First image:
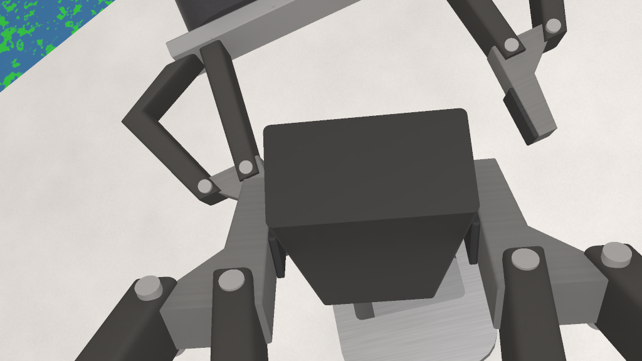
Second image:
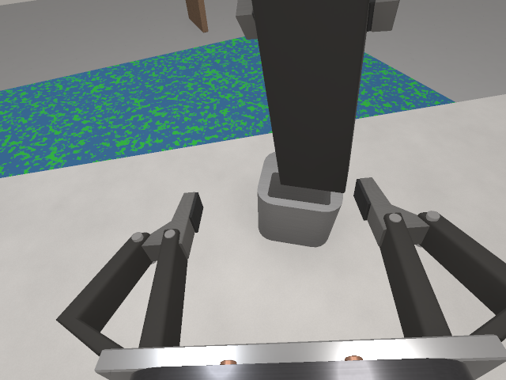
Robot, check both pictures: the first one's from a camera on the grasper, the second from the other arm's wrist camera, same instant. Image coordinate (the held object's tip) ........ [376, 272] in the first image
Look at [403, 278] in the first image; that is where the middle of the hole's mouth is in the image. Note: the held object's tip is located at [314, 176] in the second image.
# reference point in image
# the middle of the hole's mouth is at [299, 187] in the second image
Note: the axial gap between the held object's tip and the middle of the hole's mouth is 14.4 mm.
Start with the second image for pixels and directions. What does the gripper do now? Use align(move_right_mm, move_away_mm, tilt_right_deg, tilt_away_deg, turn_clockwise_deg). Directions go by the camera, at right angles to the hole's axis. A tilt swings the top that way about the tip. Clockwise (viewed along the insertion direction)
align(-7.3, 1.4, 9, 1, -8)
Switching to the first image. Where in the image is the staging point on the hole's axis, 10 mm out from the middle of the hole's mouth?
[400, 275]
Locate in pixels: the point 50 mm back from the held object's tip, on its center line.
[373, 239]
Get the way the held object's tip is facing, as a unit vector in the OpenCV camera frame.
[0.10, 0.31, 0.95]
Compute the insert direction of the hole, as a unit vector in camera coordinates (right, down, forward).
[0.25, 0.27, 0.93]
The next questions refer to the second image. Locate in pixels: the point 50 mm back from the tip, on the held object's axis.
[313, 100]
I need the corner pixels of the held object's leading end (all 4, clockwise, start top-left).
[288, 161], [349, 168], [344, 193], [279, 184]
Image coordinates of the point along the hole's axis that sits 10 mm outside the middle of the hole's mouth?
[301, 177]
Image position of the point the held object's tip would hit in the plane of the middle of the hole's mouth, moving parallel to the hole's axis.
[310, 191]
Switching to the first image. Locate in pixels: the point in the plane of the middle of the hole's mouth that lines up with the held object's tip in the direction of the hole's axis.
[383, 278]
